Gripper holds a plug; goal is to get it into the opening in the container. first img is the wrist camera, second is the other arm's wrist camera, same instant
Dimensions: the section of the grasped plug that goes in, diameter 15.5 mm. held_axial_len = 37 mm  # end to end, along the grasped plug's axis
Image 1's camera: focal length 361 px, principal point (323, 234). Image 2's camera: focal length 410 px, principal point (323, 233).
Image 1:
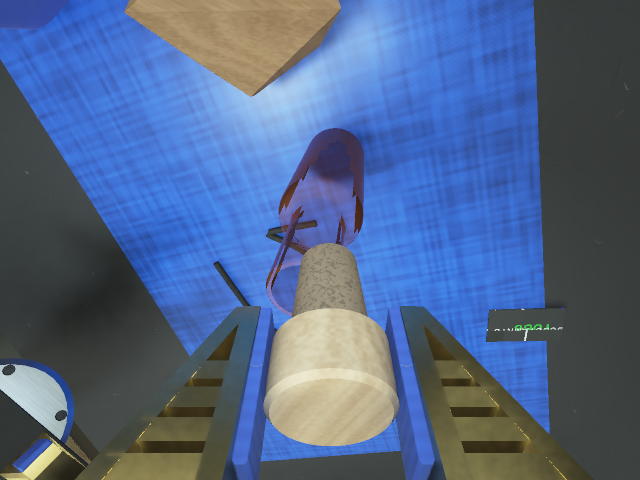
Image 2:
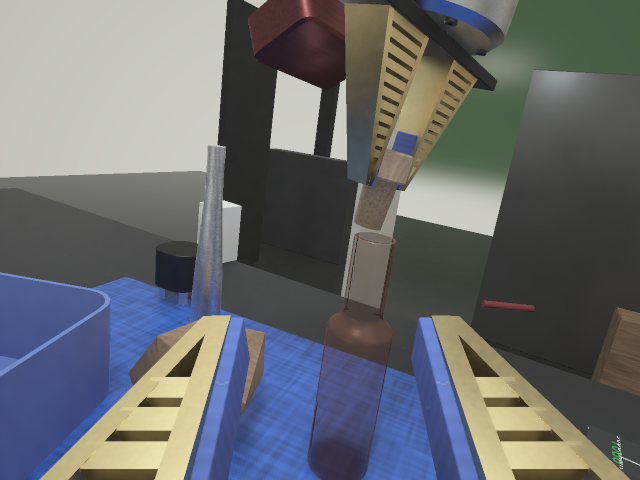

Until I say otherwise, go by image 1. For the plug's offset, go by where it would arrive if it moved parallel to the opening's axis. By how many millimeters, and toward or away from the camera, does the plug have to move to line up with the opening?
11.4 mm away from the camera.
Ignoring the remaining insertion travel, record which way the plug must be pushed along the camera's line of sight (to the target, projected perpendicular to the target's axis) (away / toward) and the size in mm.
Away, 11.4 mm
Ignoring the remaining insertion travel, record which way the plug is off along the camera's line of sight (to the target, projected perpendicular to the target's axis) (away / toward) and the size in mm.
Toward, 11.4 mm
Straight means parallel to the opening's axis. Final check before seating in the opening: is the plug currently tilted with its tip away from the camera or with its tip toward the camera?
It is tilted with its tip 5° toward the camera.
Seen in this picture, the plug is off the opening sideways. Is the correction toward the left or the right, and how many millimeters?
Toward the left, 5.3 mm
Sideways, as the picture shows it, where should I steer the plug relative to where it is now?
Further left
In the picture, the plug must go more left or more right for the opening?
More left
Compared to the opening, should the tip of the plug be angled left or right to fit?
Right.
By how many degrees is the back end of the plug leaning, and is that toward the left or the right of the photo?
7°, toward the right.
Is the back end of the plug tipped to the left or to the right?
right
